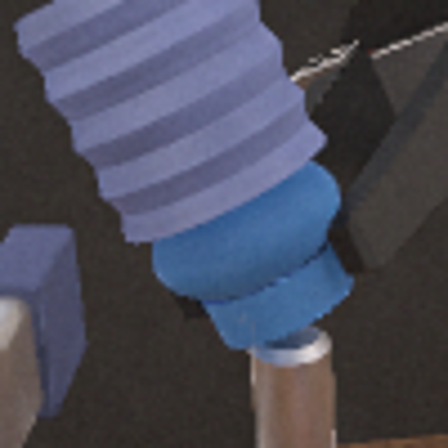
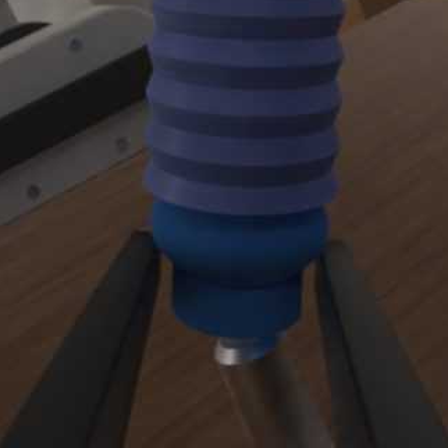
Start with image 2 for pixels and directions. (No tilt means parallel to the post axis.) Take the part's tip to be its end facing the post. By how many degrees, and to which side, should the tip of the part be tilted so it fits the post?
24° to the right
